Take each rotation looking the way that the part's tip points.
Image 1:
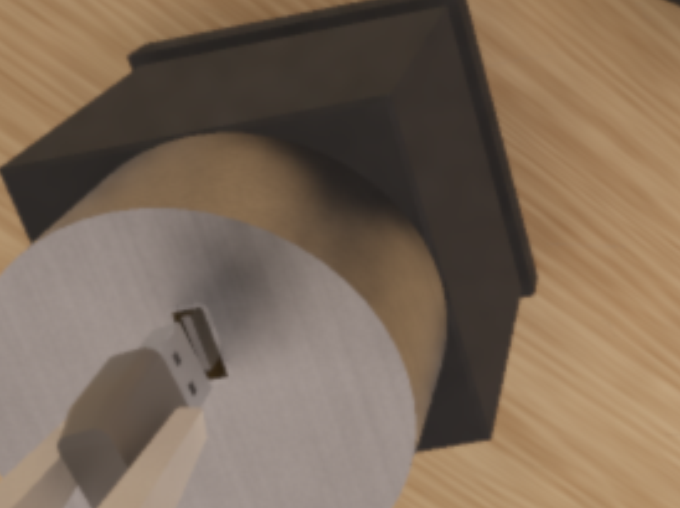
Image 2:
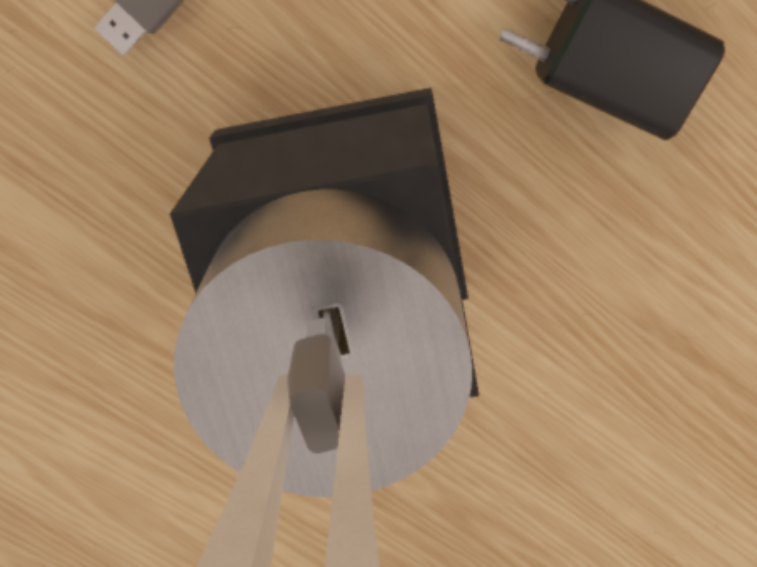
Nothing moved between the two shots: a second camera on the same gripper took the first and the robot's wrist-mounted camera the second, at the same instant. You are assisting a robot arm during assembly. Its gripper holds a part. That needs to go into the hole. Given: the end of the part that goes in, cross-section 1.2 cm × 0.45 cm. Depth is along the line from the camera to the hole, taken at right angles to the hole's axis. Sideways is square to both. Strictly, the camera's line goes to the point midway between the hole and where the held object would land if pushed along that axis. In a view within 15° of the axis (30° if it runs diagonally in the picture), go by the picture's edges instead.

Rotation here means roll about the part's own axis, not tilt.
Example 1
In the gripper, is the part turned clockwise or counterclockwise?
counterclockwise
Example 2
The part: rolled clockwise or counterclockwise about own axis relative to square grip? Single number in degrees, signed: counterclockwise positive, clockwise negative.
17
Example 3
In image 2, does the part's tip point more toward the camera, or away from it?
away
